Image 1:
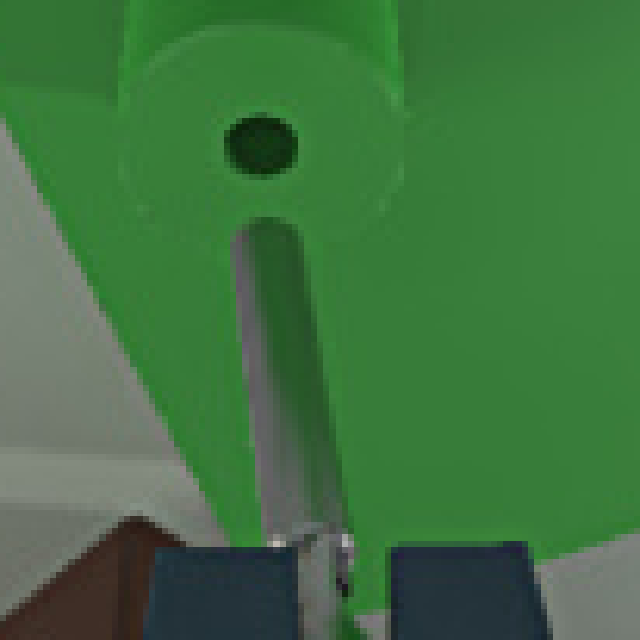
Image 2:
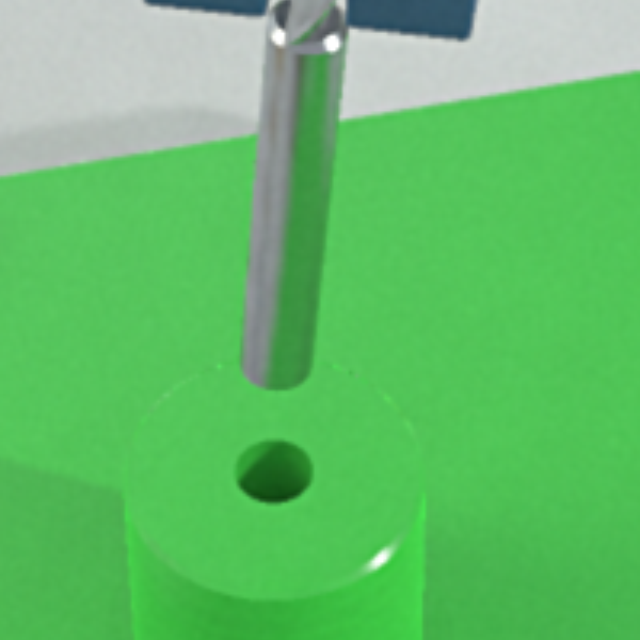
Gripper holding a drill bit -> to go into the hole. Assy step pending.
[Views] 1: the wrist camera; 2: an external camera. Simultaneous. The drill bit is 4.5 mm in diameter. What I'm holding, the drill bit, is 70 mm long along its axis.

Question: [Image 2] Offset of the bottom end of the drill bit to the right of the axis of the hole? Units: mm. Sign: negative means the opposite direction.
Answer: 0.3
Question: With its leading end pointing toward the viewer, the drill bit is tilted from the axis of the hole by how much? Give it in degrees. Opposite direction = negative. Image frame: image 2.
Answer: -1
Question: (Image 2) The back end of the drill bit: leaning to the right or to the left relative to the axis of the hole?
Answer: right
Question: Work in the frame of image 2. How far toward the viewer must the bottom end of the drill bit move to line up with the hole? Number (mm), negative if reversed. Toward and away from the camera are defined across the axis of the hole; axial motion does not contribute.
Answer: -0.5
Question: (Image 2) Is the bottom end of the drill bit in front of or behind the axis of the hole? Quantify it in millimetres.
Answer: in front, 0.5 mm
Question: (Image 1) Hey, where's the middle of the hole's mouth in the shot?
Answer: (260, 147)
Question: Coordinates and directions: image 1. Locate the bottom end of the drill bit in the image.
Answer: (266, 244)
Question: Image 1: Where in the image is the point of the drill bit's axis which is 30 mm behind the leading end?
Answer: (310, 544)
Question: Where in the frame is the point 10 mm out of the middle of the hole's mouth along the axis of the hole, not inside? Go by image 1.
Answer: (260, 226)
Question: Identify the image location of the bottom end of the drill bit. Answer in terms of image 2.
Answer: (275, 365)
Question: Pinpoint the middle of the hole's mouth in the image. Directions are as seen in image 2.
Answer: (274, 471)
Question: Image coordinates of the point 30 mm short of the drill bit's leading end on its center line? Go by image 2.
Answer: (306, 34)
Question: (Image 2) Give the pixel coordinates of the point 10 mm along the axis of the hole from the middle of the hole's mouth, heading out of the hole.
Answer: (271, 373)
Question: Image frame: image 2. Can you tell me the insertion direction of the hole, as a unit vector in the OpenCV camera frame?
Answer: [0.04, 0.65, 0.75]
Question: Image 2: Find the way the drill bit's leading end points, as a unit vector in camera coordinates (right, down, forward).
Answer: [-0.03, 0.64, 0.77]
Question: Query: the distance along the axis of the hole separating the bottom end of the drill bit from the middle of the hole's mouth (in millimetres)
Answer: 11.4 mm
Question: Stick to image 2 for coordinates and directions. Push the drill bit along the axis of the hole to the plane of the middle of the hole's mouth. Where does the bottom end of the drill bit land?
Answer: (278, 477)
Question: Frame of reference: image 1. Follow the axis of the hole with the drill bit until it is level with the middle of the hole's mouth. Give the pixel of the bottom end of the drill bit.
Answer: (266, 152)
